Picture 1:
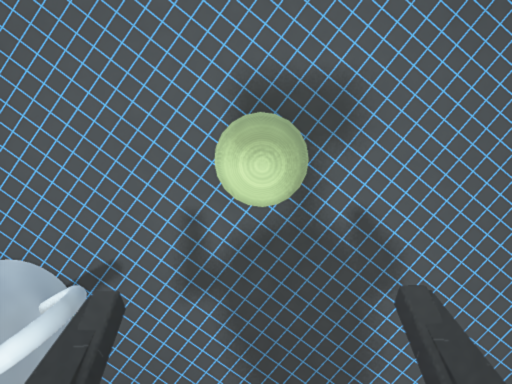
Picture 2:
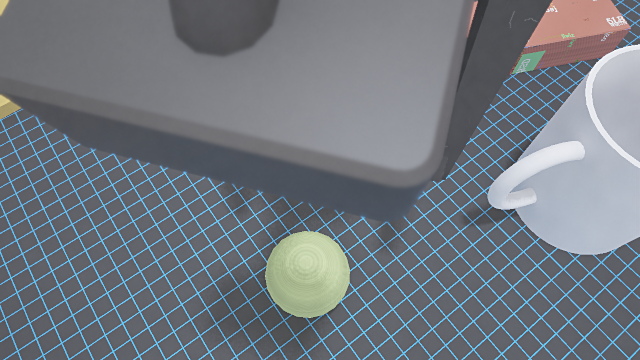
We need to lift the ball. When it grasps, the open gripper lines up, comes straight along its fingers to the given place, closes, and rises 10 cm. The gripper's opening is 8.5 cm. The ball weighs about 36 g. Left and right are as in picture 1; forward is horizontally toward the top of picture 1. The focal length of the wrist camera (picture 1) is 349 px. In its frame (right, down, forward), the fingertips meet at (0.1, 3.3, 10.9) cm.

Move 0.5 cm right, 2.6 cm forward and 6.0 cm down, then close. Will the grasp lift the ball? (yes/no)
no

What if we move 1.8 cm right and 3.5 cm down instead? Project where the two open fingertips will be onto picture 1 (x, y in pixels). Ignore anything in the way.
(200, 259) and (407, 255)

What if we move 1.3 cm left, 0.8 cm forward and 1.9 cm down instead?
(106, 254) and (341, 249)

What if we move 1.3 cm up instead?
(106, 321) and (413, 315)

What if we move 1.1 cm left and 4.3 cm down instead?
(134, 252) and (330, 248)

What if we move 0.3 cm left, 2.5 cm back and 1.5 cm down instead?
(136, 344) and (368, 339)

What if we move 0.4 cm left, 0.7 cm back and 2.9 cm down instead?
(143, 280) and (356, 276)

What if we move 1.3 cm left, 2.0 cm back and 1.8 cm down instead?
(109, 325) and (337, 321)
